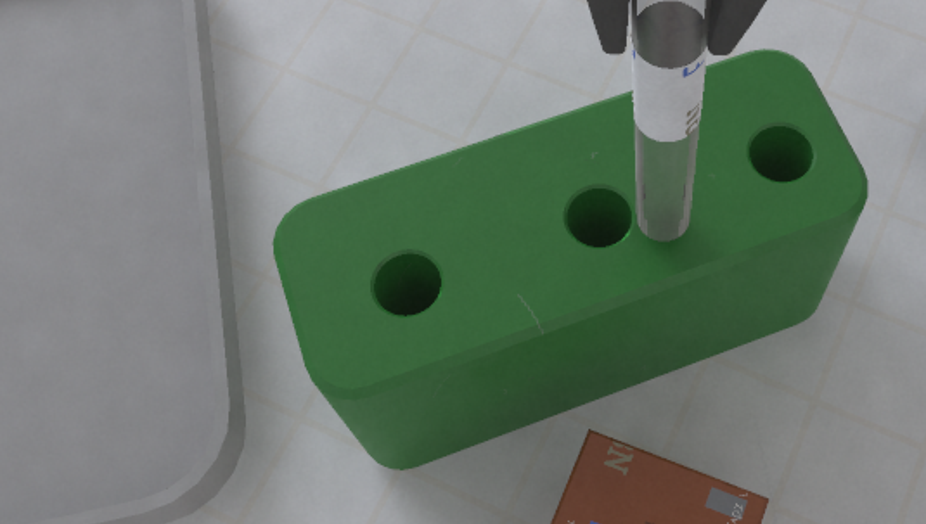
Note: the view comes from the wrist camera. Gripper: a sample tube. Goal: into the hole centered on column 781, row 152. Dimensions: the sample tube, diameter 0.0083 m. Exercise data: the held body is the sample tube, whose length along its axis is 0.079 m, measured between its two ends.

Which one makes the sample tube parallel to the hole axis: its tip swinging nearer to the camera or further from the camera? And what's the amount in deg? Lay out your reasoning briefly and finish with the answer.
If it were straight, the sample tube would be seen about 25° from end-on
It's seen about 20° from end-on
Its tail end leans 25 - 20 = 5° nearer to the camera, so its tip points further from the camera
Answer: Nearer, 5°
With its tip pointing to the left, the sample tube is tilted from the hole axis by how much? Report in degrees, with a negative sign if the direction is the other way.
-1
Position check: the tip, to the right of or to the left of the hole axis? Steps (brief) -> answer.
Tip at [663, 218], hole at [781, 152]
Gap along the axis ≈ 1.6 mm
Pushed straight in, it lands at [662, 222]
Its miss has a component of 102.6 px to the left
Scale that way ≈ 6.29 px/mm
Offset = 102.6 / 6.29 = 16.3 mm
Answer: Left
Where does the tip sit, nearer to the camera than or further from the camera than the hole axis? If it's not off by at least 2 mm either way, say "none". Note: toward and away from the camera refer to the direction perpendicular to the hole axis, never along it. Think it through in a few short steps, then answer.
Tip at [663, 218], hole at [781, 152]
Gap along the axis ≈ 1.6 mm
Pushed straight in, it lands at [662, 222]
Its miss has a component of 92.0 px nearer to the camera
Scale that way ≈ 5.57 px/mm
Offset = 92.0 / 5.57 = 16.5 mm
Answer: Nearer
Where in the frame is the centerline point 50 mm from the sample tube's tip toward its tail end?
[668, 71]
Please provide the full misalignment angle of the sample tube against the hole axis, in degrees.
5°
